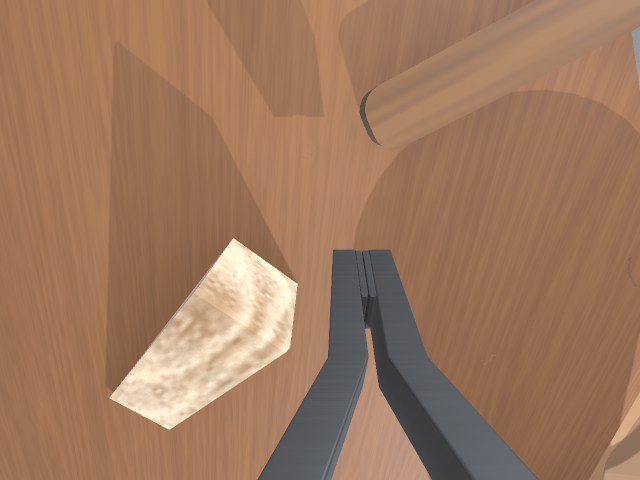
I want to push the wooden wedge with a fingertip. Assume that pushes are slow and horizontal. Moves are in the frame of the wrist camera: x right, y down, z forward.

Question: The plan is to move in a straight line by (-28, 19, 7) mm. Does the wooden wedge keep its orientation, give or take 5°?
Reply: Yes.
